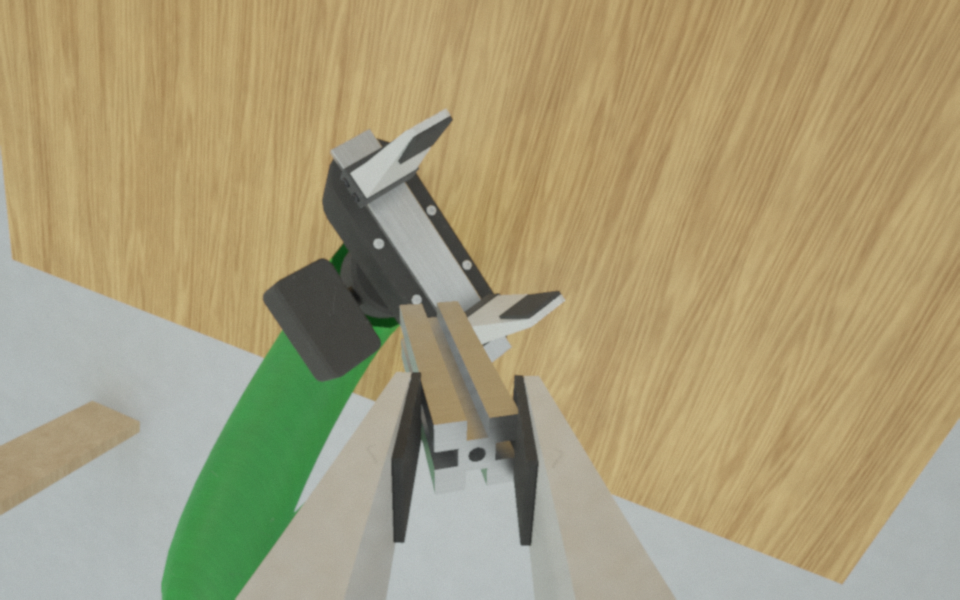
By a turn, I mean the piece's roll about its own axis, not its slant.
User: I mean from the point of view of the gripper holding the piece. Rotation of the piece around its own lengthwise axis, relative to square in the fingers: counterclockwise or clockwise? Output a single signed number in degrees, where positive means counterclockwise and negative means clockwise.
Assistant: 0.6
